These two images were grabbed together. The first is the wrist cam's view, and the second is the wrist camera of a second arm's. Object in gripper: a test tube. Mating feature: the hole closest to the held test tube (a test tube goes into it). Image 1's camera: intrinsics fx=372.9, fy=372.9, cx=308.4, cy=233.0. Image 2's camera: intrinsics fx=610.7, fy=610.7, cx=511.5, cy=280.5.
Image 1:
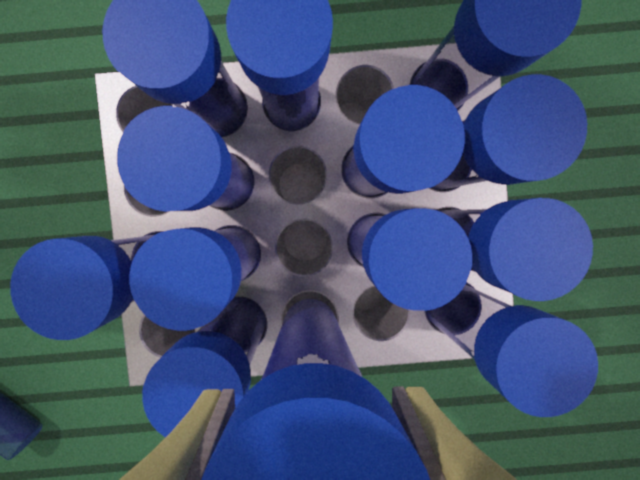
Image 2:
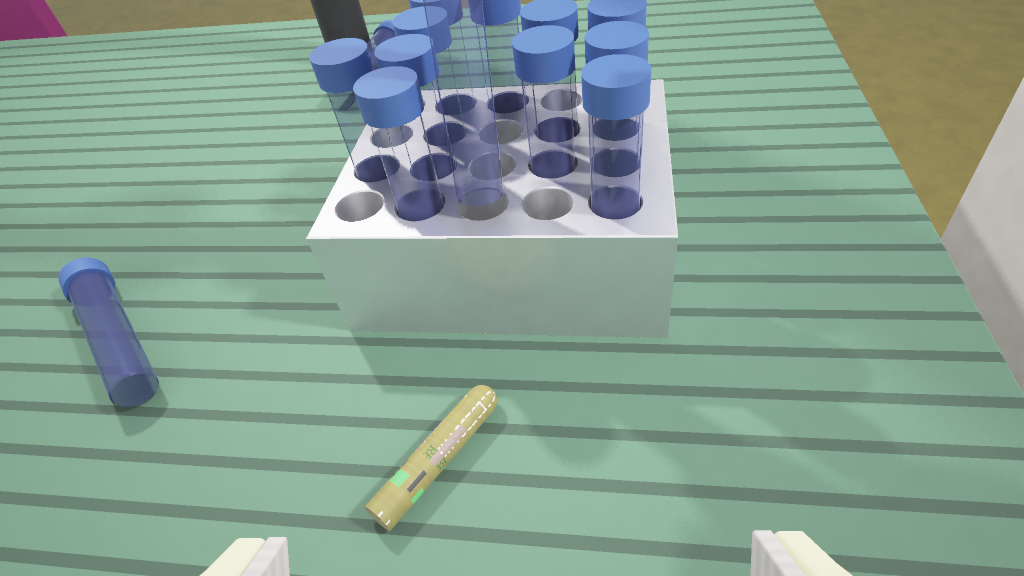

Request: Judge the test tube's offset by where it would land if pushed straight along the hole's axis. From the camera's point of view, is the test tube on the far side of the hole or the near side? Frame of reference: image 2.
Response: The near side

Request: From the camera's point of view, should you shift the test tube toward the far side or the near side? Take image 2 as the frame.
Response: The far side

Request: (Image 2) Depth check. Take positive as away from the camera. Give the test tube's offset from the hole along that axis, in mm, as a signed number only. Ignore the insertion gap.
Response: -1

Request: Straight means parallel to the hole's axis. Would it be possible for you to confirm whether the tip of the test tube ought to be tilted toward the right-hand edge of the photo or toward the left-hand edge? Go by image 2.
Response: It ought to be tilted toward the right-hand edge.

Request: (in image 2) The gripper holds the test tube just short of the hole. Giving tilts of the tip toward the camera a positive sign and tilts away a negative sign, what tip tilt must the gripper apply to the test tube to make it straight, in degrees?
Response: -6°

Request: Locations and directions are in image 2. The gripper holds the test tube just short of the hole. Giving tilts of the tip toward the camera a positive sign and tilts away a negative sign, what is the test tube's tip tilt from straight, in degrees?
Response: +6°

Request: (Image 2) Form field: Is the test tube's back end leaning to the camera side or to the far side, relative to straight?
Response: The back end leans 6° to the far side.
